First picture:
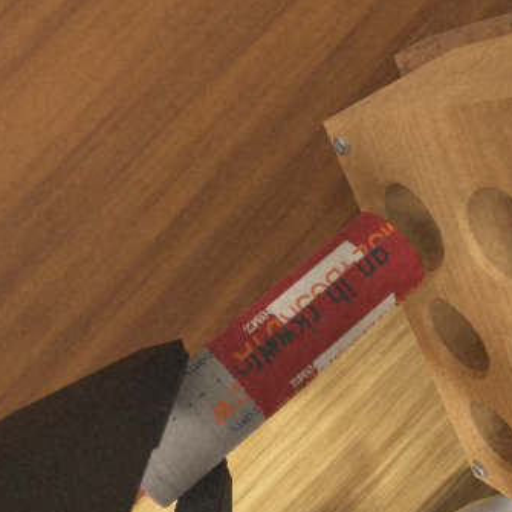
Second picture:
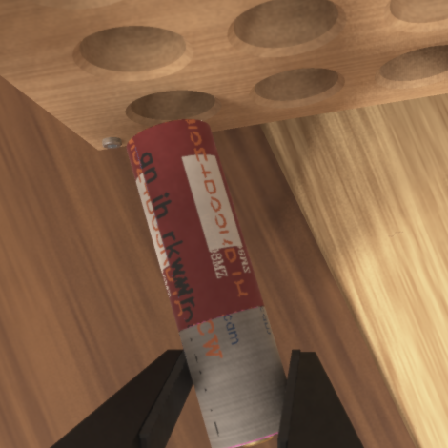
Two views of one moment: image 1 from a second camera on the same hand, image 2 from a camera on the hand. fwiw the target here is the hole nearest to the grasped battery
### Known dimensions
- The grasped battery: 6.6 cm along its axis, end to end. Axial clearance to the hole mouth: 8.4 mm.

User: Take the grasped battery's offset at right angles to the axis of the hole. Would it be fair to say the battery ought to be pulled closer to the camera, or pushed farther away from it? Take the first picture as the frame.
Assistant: pushed
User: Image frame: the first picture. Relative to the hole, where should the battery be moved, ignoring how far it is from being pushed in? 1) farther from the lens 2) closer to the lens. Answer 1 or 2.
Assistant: 1
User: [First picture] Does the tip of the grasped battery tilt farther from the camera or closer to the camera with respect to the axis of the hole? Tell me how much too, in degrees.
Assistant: 3.5° closer
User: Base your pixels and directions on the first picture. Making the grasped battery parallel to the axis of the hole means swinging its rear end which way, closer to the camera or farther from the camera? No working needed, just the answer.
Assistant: Closer
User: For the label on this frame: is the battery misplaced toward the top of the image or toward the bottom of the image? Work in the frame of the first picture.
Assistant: Bottom
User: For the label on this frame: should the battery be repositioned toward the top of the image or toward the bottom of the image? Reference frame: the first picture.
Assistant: Top
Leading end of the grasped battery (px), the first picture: x=392, y=247
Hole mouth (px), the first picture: x=408, y=226
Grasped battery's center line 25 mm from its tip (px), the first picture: x=296, y=329
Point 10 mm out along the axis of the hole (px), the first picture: x=370, y=250
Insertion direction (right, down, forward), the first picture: [0.84, -0.51, 0.20]
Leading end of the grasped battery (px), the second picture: x=168, y=137
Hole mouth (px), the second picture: x=174, y=109
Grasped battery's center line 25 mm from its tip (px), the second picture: x=201, y=247
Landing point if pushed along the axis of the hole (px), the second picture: x=163, y=99
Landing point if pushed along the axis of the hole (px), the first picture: x=425, y=226
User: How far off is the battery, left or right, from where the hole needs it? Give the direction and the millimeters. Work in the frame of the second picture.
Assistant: 1.9 mm left
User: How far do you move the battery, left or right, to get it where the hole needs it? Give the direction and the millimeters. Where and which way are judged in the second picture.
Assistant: 1.9 mm right
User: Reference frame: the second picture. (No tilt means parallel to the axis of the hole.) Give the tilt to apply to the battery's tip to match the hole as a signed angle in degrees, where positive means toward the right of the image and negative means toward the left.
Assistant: +9.0°
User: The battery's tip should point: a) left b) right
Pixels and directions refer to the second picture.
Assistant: b
